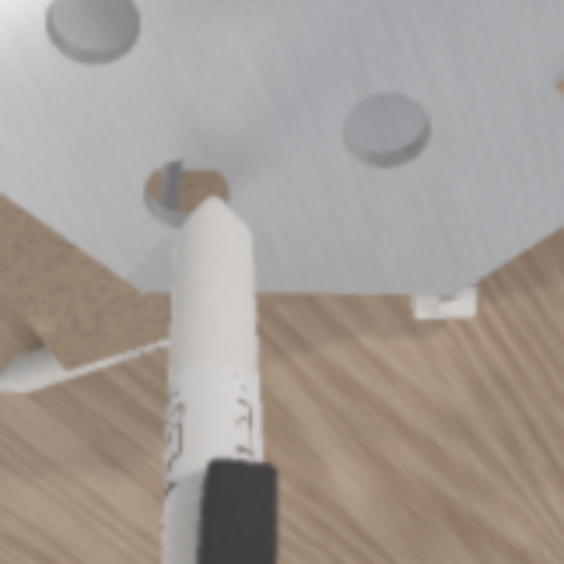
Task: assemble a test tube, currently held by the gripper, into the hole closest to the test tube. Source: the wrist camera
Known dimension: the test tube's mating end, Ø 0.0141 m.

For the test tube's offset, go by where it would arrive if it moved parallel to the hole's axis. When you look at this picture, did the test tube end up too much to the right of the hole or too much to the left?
right
